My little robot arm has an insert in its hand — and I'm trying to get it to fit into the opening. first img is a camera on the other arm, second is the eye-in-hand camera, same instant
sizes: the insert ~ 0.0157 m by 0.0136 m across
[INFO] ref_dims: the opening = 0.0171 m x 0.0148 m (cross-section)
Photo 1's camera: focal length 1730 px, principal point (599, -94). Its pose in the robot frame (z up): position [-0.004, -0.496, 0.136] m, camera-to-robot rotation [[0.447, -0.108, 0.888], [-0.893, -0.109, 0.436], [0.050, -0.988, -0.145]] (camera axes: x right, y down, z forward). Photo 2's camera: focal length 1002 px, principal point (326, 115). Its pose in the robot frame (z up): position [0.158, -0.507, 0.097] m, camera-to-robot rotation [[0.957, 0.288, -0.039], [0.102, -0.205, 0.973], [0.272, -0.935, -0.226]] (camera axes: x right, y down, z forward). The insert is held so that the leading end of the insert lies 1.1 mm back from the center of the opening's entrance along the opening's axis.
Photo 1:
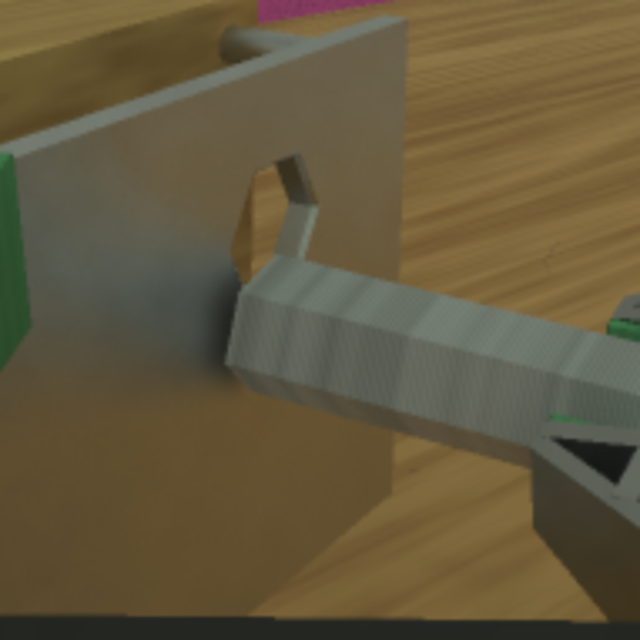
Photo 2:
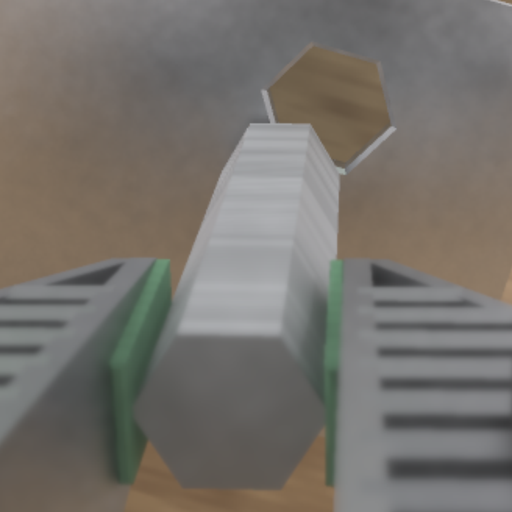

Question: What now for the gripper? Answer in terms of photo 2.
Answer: Tilt the insert's rear end 3° toward the top of the picture, pivoting on its tip. Twist it 15° clockwise, as seen from its rear end. Shift the insert 6.4 mm to the right and 8.4 mm toward the top of the picture. Then guide it straight in.
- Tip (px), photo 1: (263, 322)
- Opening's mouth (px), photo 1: (276, 228)
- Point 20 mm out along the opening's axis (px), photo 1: (428, 258)
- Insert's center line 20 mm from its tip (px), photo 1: (419, 363)
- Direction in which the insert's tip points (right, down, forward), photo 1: [-0.93, -0.14, 0.35]
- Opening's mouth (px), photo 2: (329, 109)
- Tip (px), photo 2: (280, 172)
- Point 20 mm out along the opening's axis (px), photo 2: (322, 148)
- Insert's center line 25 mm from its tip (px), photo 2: (264, 248)
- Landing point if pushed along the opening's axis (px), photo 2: (281, 170)
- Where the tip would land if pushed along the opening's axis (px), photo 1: (255, 320)
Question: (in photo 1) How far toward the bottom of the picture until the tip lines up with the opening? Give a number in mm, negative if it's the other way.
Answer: -10.6
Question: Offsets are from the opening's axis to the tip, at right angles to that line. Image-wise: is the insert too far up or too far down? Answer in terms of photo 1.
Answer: Too far down
